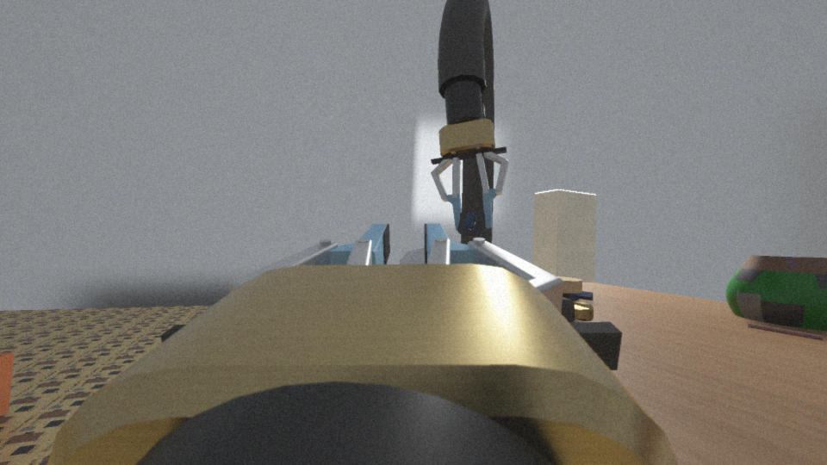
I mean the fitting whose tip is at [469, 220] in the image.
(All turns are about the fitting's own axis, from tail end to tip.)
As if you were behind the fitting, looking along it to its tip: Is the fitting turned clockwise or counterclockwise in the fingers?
Counterclockwise
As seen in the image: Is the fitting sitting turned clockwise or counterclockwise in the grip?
Clockwise
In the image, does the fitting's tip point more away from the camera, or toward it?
Toward
